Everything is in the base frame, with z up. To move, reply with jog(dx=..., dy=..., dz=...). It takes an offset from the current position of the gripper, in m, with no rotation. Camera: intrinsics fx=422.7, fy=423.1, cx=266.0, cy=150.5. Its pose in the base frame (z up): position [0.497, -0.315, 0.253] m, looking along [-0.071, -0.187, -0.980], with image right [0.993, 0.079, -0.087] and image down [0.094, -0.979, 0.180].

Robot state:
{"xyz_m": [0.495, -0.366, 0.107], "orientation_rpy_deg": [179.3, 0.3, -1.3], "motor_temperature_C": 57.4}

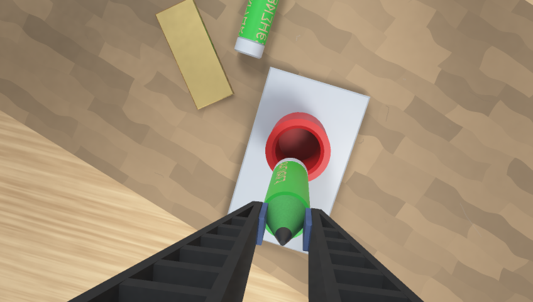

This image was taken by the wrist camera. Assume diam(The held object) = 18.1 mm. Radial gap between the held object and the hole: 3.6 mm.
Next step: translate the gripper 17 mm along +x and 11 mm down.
jog(dx=0.017, dy=0.000, dz=-0.011)
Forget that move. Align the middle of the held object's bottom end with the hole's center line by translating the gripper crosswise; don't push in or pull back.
jog(dx=0.003, dy=0.009, dz=0.000)
